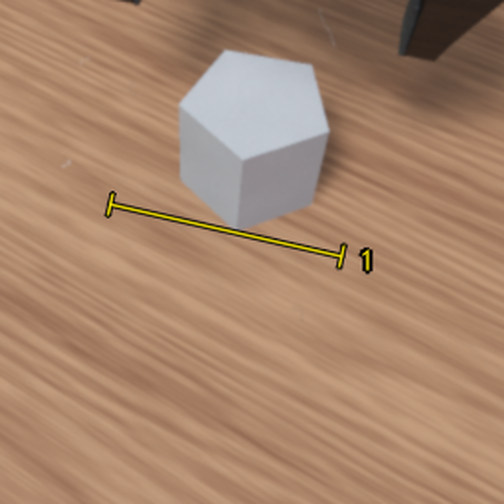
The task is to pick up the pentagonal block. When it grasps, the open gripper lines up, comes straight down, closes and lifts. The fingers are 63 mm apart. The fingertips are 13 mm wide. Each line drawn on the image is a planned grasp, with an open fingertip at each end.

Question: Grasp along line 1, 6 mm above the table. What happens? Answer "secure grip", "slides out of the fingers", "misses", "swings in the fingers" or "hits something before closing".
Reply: slides out of the fingers
